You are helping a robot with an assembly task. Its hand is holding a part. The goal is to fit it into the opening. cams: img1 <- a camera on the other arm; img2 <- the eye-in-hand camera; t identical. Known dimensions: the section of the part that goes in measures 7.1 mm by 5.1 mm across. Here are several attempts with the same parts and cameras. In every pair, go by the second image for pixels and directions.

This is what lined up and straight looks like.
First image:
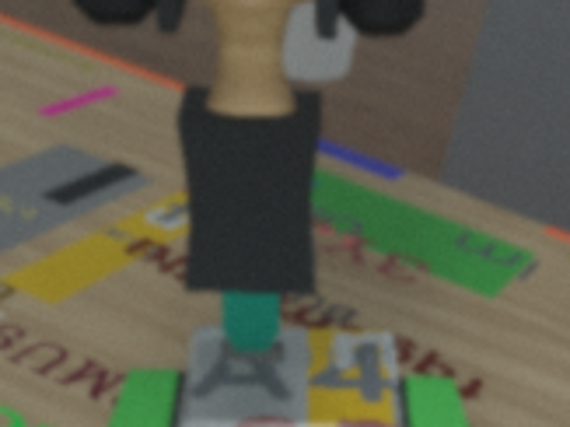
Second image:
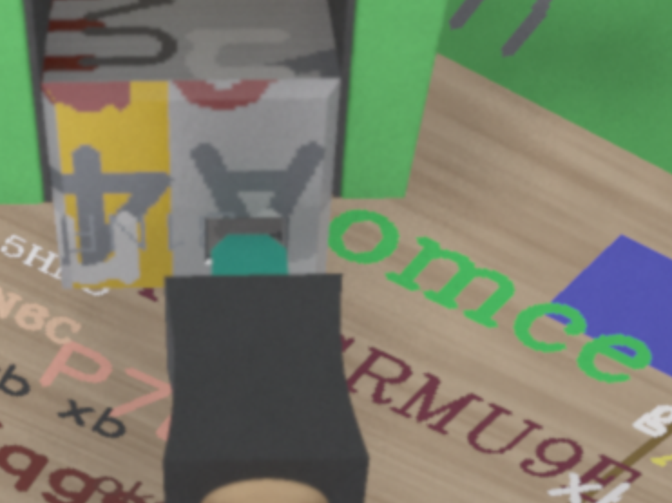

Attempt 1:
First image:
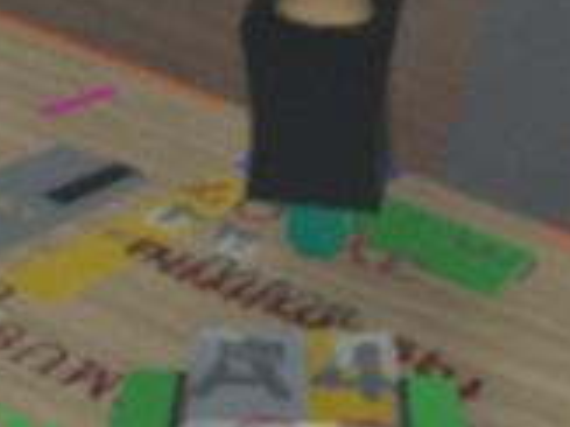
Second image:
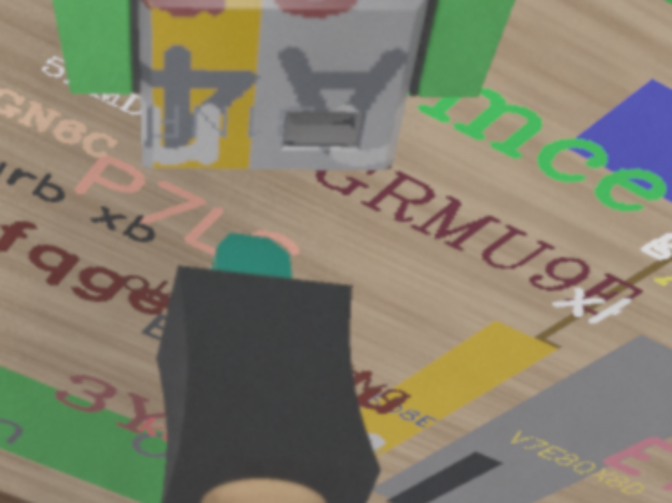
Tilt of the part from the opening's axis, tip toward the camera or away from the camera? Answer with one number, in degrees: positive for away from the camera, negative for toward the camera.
11.2
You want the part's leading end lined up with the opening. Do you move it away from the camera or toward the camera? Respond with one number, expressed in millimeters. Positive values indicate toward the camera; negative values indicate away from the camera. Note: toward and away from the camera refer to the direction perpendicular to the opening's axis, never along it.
2
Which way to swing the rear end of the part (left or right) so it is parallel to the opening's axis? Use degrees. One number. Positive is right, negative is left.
-1.7
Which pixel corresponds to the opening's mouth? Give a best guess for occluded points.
(323, 131)

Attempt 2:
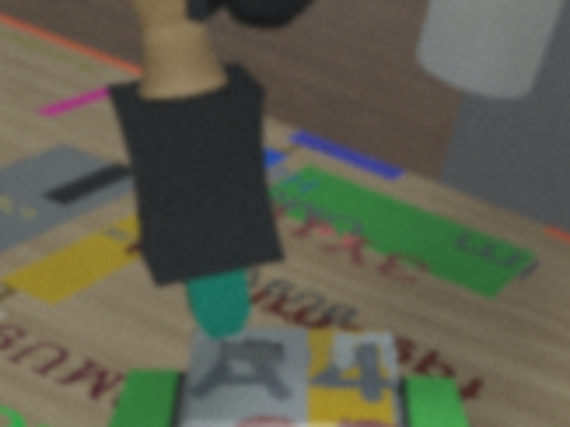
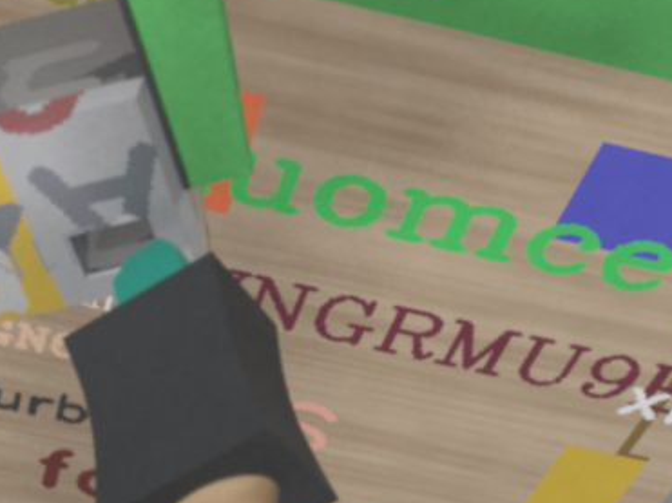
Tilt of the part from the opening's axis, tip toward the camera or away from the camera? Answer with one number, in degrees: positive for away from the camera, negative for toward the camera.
0.5
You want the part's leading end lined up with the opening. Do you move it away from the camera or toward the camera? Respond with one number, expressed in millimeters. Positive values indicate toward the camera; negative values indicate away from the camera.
-1
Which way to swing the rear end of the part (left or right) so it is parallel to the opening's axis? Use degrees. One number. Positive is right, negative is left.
-7.8
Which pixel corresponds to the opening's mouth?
(116, 248)
